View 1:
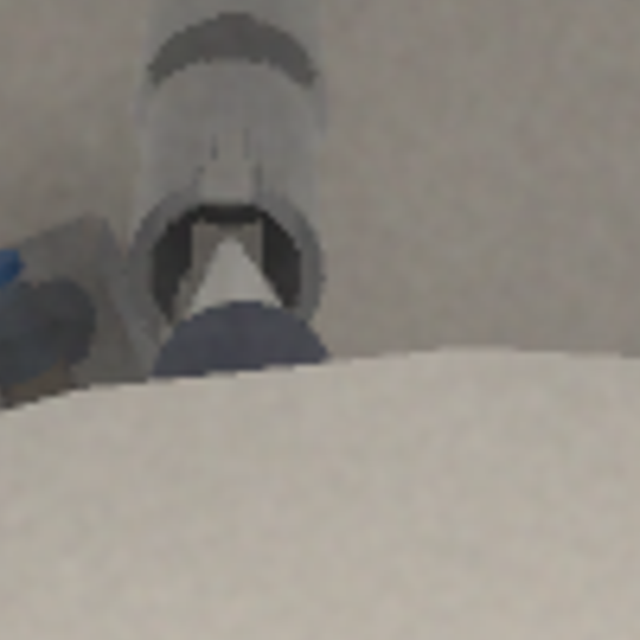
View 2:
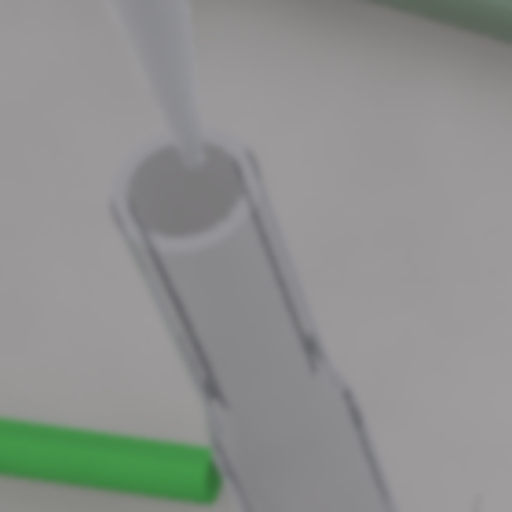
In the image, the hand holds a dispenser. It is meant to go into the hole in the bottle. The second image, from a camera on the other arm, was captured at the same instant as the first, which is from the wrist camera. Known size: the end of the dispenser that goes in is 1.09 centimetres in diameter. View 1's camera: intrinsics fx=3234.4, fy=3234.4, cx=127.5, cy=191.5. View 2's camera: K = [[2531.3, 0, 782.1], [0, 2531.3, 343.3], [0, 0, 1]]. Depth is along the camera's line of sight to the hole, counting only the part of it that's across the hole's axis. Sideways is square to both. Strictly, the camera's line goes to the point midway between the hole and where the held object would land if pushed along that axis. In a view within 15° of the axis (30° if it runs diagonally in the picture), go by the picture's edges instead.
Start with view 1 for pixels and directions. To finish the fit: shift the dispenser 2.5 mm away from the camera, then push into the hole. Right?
Not yet. Tilt the dispenser's back end 4 deg away from the camera, pivoting on its leading end. Then make that move, and guide it straight in.
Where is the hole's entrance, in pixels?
[225, 274]
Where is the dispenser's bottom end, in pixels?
[229, 253]
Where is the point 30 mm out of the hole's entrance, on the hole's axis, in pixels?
[221, 394]
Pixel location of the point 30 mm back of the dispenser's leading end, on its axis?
[238, 346]
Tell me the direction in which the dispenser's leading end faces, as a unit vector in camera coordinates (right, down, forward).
[0.01, -0.21, 0.98]
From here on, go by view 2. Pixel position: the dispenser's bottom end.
[194, 160]
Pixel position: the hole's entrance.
[185, 188]
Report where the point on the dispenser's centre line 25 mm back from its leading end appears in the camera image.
[150, 8]
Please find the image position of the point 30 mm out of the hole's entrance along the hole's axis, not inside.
[112, 17]
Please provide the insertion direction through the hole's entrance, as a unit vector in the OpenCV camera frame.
[0.03, 0.50, 0.86]
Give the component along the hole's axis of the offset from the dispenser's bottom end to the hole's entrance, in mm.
2.2 mm
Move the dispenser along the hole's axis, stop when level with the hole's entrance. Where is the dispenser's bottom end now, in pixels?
[199, 171]
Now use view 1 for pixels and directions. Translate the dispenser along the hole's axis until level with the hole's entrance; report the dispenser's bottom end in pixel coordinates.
[229, 245]
